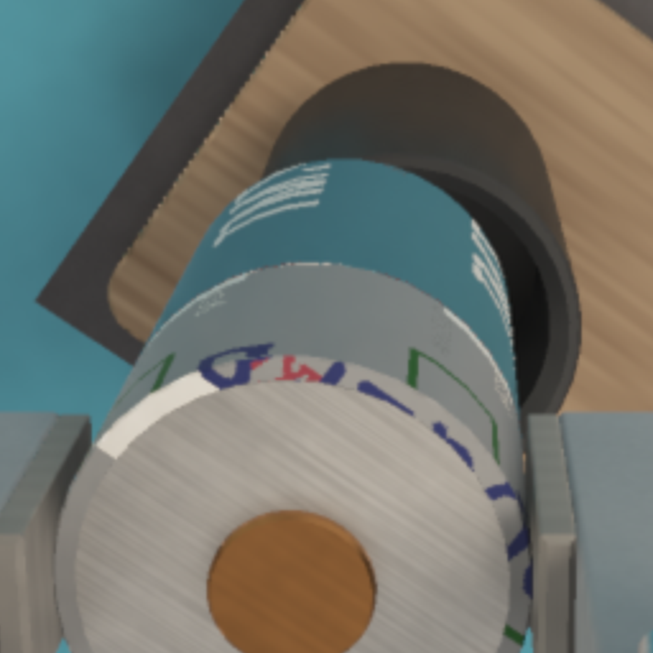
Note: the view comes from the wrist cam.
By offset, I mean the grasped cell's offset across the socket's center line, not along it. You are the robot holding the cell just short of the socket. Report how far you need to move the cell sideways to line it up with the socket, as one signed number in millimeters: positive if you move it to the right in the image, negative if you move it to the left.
+5.7 mm
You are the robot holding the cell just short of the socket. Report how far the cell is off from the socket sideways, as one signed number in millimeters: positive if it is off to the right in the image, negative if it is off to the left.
-5.7 mm
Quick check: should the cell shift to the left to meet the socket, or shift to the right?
It should shift to the right.
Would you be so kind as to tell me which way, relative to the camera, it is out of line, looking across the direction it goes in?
Toward the camera
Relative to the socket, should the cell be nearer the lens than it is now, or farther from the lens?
Farther
